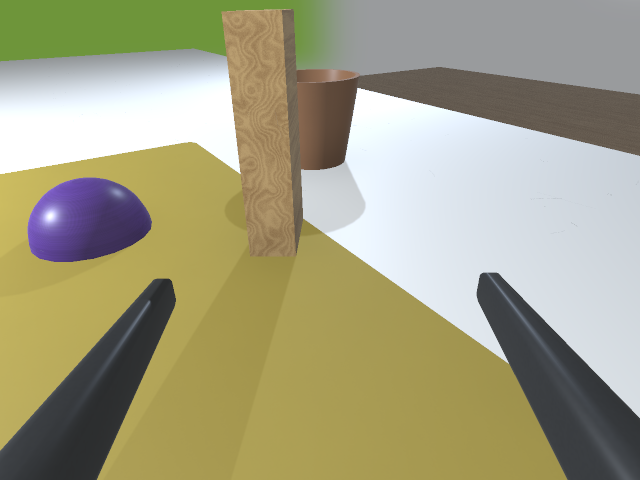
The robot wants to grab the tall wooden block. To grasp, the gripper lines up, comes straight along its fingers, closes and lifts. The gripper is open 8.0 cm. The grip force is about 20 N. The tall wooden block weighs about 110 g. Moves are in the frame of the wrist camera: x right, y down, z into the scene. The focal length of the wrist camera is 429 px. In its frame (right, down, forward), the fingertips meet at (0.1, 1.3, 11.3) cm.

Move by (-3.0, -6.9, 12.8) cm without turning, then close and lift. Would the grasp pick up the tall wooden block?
Yes

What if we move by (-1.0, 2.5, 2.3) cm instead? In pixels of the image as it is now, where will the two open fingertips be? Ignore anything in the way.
(166, 361) and (419, 356)

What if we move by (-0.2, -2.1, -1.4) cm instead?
(144, 205) and (490, 198)

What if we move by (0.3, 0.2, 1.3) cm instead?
(198, 292) and (471, 287)

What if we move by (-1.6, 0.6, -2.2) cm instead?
(64, 328) and (439, 322)

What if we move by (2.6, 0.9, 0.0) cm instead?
(270, 325) and (575, 319)

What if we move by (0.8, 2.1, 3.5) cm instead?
(232, 338) and (464, 334)

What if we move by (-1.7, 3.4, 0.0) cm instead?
(109, 420) and (412, 415)
